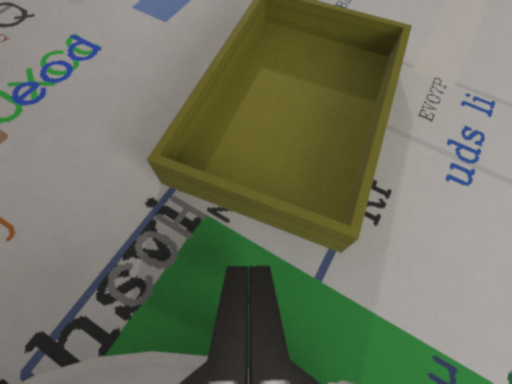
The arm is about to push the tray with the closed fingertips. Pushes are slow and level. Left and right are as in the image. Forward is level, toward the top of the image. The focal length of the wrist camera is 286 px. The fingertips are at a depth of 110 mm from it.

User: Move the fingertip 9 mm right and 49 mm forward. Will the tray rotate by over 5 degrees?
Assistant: No
